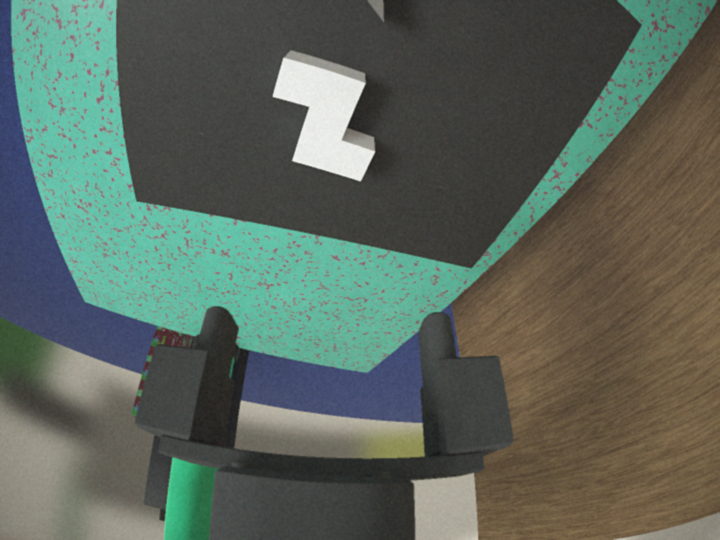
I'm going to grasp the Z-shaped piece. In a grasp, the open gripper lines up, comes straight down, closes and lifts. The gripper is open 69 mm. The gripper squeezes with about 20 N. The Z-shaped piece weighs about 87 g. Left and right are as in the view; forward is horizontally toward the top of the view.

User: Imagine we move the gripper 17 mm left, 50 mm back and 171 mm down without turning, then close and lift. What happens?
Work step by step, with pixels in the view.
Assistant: Open fingertips: [285, 172] and [367, 172]
Their height above the table: 13 mm
Way in: clear.
The fingers overlap it by 11 mm from their tips.
They meet a corner or a slope.
That's too steep for friction to hold.
Answer: It slips out as the fingers close.

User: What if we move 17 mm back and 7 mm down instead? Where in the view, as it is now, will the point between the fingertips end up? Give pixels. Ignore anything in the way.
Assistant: [330, 328]

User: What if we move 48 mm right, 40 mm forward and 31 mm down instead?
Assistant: [463, 182]

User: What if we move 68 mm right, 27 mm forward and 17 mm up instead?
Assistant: [546, 323]
